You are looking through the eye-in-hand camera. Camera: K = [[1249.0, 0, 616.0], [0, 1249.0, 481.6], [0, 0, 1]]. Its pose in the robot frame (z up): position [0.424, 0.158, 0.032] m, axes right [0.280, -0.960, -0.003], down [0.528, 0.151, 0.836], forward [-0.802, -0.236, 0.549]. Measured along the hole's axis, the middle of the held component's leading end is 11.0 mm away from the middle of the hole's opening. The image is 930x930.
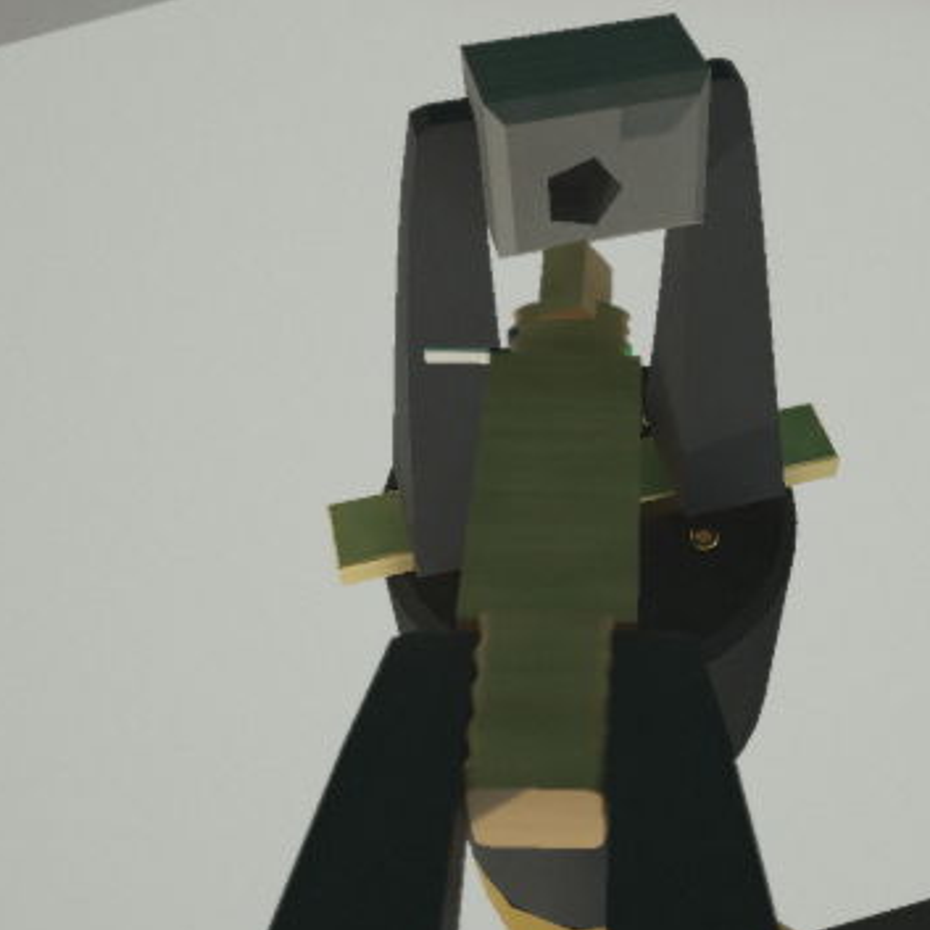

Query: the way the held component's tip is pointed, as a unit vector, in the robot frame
[-0.91, -0.29, -0.28]
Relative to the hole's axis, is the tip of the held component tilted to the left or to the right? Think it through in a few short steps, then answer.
Tip at (575, 266)
50 mm back along its center line: (550, 621)
If it were straight, that would be at (712, 592)
The difference has a component of 159.6 px to the left
At about 10.91 px/mm, that's 159.6 / 10.91 = 14.6 mm
Its back end leans asin(14.6 / 50) = 17° that way, so its tip points to the right
=> Right
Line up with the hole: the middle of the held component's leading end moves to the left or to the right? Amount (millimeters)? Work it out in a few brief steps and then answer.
Tip at (575, 266), hole at (582, 194)
Gap along the axis ≈ 11.0 mm
Pushed straight in, it lands at (552, 212)
Its miss has a component of 34.8 px to the left
Scale that way ≈ 8.16 px/mm
Offset = 34.8 / 8.16 = 4.3 mm
=> 4.3 mm right
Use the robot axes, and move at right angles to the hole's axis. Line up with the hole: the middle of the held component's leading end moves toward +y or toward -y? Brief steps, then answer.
Move to the right ≈ 4.3 mm, along [0.09, -0.93, -0.37]
Move away from the viewer ≈ -0.7 mm, along [-0.22, -0.38, 0.90]
y: 4.3 × -0.93 + -0.7 × -0.38 = -3.7 mm
=> -y
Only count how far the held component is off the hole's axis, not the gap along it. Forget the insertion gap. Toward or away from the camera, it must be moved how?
Toward the camera
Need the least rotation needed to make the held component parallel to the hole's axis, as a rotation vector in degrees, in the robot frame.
[4, 3, -16]
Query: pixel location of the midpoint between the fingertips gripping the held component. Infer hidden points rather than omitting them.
(546, 647)
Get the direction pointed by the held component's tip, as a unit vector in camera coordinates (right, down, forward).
[0.02, -0.76, 0.65]
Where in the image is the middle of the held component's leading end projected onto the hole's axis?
(606, 246)
